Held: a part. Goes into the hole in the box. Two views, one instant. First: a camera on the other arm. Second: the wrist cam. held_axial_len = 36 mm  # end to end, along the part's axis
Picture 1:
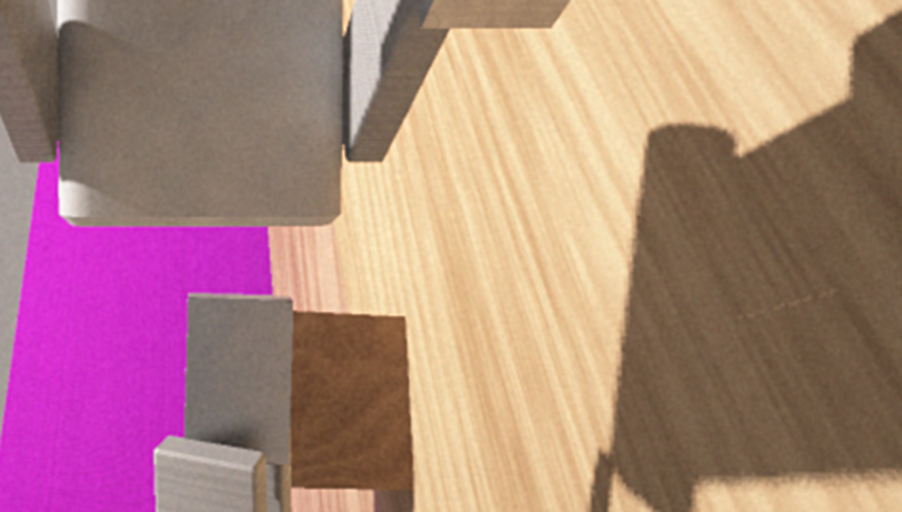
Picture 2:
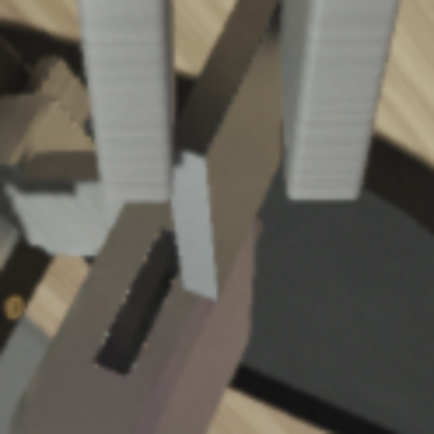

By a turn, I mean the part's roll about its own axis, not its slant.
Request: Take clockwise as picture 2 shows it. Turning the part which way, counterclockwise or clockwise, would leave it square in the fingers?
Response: Counterclockwise
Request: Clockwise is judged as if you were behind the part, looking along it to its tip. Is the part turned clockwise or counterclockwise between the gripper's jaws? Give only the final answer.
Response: Clockwise
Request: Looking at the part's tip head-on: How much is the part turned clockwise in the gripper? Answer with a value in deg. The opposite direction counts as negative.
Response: -23
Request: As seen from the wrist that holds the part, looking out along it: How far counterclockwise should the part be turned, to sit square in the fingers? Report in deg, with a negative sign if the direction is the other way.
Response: 23
